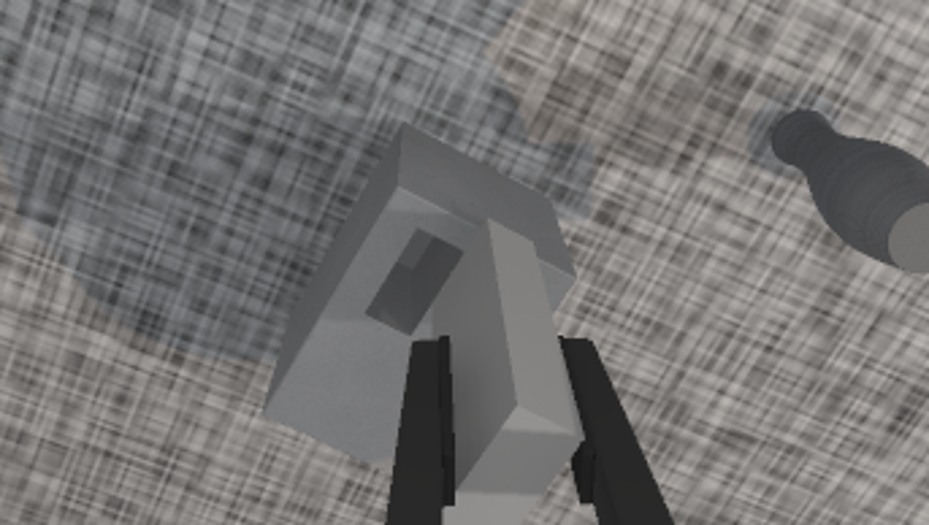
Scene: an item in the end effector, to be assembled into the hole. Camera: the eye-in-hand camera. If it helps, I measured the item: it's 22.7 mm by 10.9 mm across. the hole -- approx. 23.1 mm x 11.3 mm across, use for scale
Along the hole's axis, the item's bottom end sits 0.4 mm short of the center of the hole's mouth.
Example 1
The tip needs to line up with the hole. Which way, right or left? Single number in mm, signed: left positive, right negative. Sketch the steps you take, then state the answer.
Tip at (481, 273), hole at (413, 283)
Gap along the axis ≈ 0.4 mm
Pushed straight in, it lands at (481, 272)
Its miss has a component of 68.2 px right
Scale that way ≈ 4.8 px/mm
Offset = 68.2 / 4.8 = 14.2 mm
Answer: +14.2
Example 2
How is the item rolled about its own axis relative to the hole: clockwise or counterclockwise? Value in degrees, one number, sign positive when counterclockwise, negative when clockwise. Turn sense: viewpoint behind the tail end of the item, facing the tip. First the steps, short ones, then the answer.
Across its tip, its midline runs from (459, 261) to (504, 284)
Matched to the hole, that would run from (459, 261) to (504, 284)
So it's rolled about 0°
Answer: 0
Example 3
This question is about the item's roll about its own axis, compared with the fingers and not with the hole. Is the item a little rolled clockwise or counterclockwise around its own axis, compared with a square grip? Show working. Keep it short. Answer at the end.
Across its tip, its midline runs from (459, 261) to (504, 284)
Square in the fingers, that would run from (455, 273) to (508, 272)
So it's rolled about 31° clockwise
Answer: Clockwise
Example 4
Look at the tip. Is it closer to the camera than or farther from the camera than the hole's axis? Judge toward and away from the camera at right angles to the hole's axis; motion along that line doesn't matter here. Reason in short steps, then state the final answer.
Tip at (481, 273), hole at (413, 283)
Gap along the axis ≈ 0.4 mm
Pushed straight in, it lands at (481, 272)
Its miss has a component of 8.2 px closer to the camera
Scale that way ≈ 4.28 px/mm
Offset = 8.2 / 4.28 = 1.9 mm
Answer: Closer
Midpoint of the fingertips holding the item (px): (500, 357)
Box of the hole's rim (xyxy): [364, 227, 464, 336]
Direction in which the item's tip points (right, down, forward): [0.00, -0.29, 0.96]
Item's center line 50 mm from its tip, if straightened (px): (502, 437)
